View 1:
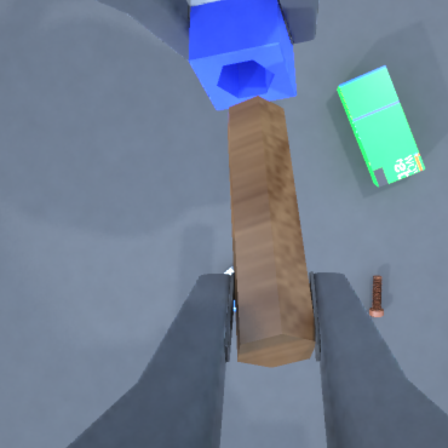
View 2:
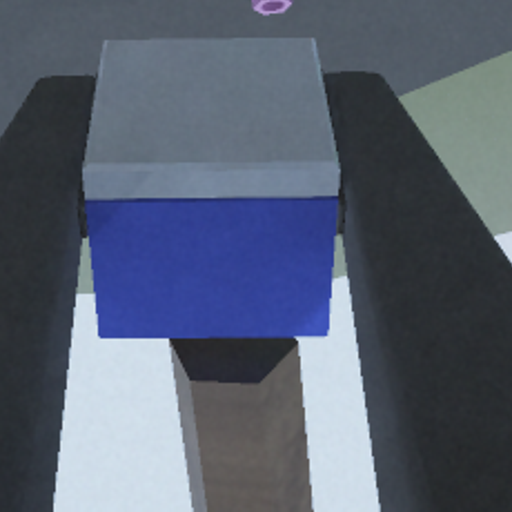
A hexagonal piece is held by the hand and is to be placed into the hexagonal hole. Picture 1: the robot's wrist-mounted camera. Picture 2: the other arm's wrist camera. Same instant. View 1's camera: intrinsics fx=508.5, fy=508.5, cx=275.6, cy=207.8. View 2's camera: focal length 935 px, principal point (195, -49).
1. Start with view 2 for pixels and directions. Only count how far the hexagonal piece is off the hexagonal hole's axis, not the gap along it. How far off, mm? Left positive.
-2.4 mm
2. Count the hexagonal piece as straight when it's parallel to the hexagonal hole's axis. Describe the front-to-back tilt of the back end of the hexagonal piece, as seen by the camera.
Leaning toward the camera
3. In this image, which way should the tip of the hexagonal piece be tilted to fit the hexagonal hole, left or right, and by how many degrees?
Right, 5 degrees
